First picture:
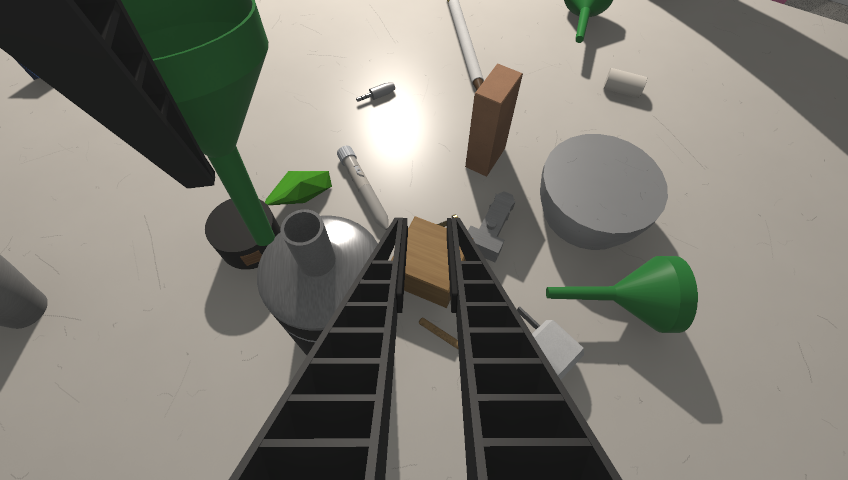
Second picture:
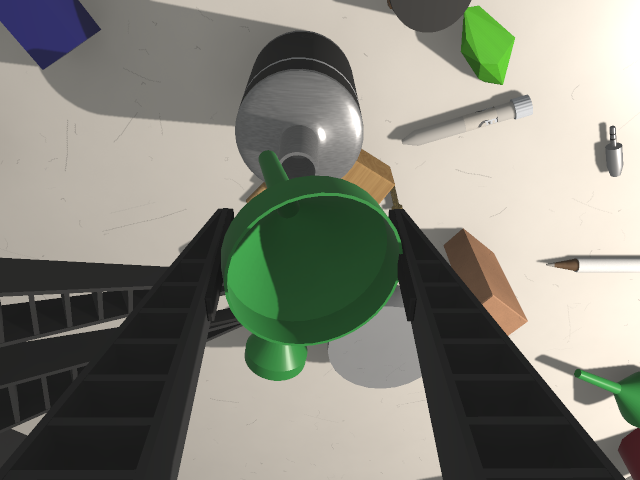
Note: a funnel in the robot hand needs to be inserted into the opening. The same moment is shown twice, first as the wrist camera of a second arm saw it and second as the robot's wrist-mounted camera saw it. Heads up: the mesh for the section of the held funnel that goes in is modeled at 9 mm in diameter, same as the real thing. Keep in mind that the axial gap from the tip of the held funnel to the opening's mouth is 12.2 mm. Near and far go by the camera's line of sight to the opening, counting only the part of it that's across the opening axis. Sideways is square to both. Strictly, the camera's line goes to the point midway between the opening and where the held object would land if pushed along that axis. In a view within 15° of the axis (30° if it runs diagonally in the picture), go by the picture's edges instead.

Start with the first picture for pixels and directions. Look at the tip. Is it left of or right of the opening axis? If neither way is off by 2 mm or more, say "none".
left

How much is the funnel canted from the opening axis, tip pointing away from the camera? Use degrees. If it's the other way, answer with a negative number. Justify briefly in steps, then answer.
If it were straight, the funnel would be seen about 35° from end-on
It's seen about 48° from end-on
Its rear end leans 48 - 35 = 13° away from the camera, so its tip points towards the camera
Answer: -13

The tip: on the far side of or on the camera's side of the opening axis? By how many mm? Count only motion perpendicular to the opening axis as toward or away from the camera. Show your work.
The first picture: tip at x=265, y=238, opening at x=302, y=227
The second picture: tip at x=267, y=159, opening at x=297, y=171
Let g be the gap along the axis, d the offset away from the first picture's camera, and s the offset to the right in the first picture
s ≈ -14.5 mm
In the first picture it looks 1.1 mm out along the axis: 0.56 g + 0.83 d + 0.05 s = 1.1
In the second picture it looks -4.1 mm out along the axis: 0.44 g - 0.39 d + 0.81 s = -4.1
Solving: g = 12.1 mm, d = -6.0 mm
Answer: camera's side, 6.0 mm
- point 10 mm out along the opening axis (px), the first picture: x=296, y=213
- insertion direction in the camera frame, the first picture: [-0.02, 0.48, 0.87]
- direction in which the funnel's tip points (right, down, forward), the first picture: [0.05, 0.66, 0.75]
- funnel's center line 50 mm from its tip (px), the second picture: x=293, y=221
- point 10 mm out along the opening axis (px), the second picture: x=297, y=182
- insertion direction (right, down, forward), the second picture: [-0.01, -0.55, 0.84]
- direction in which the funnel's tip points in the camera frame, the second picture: [-0.24, -0.50, 0.83]
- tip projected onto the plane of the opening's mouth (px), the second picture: x=269, y=146
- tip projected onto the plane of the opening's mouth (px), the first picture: x=274, y=254

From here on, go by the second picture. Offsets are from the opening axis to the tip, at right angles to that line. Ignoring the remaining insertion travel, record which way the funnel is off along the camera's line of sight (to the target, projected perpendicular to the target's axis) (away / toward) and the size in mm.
Toward, 9.7 mm

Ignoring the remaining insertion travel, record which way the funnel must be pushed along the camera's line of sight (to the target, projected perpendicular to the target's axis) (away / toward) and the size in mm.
Away, 9.7 mm
